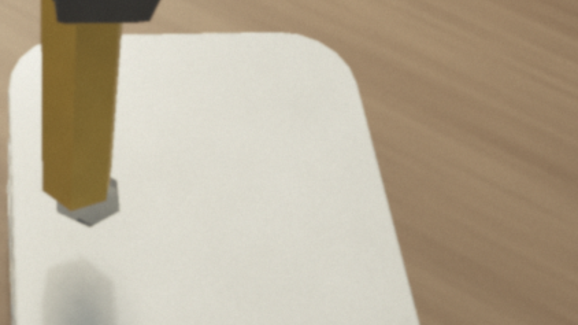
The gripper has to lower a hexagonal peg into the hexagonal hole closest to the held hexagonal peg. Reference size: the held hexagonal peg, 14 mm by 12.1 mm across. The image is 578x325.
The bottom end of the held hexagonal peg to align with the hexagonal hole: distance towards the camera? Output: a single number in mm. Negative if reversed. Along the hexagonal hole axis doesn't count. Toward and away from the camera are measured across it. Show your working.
Leading end at (76, 180), hexagonal hole at (87, 196)
Gap along the axis ≈ 14.5 mm
Pushed straight in, it lands at (73, 219)
Its miss has a component of 25.1 px closer to the camera
Scale that way ≈ 4.35 px/mm
Offset = 25.1 / 4.35 = 5.8 mm
=> -5.8

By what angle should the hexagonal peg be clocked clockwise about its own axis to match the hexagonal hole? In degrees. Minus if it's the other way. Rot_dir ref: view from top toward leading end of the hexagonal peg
-13

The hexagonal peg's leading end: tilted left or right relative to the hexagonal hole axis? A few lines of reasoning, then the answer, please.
Leading end at (76, 180)
30 mm back along its center line: (80, 79)
If it were straight, that would be at (86, 83)
The difference has a component of 6.2 px left
At about 6.0 px/mm, that's 6.2 / 6.0 = 1.0 mm
Its top leans asin(1.0 / 30) = 2° that way, so its leading end points right
=> right

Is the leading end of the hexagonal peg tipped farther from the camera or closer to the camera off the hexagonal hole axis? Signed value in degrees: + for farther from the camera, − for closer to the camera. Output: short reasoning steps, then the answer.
Leading end at (76, 180)
30 mm back along its center line: (80, 79)
If it were straight, that would be at (86, 83)
The difference has a component of 4.0 px farther from the camera
At about 4.78 px/mm, that's 4.0 / 4.78 = 0.8 mm
Its top leans asin(0.8 / 30) = 2° that way, so its leading end points closer to the camera
=> -2
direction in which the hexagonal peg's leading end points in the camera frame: [0.03, 0.64, 0.77]
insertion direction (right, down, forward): [0.00, 0.61, 0.79]
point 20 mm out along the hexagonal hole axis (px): (93, 139)
